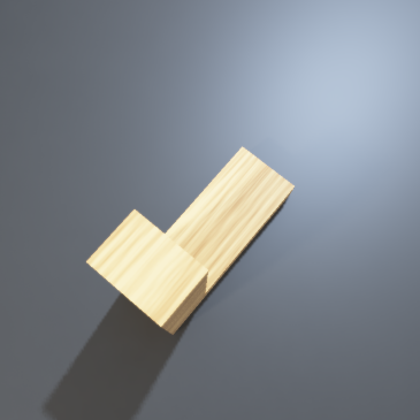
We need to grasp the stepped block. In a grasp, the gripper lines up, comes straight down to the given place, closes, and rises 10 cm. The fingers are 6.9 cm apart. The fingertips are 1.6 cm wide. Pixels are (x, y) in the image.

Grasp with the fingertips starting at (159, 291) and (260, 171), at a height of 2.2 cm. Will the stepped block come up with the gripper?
No
